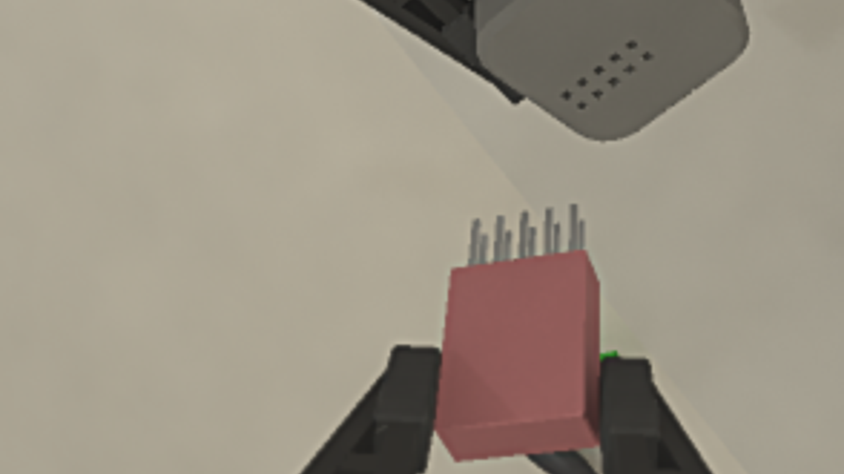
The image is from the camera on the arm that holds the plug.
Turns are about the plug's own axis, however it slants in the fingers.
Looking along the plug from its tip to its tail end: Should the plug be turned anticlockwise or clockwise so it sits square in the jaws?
anticlockwise

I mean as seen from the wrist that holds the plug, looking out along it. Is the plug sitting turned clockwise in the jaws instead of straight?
no

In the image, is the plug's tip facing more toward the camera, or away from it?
away

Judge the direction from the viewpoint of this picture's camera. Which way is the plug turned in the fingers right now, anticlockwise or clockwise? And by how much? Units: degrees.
anticlockwise, 18°

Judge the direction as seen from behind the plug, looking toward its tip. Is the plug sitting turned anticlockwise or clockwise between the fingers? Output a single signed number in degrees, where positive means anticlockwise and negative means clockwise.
18
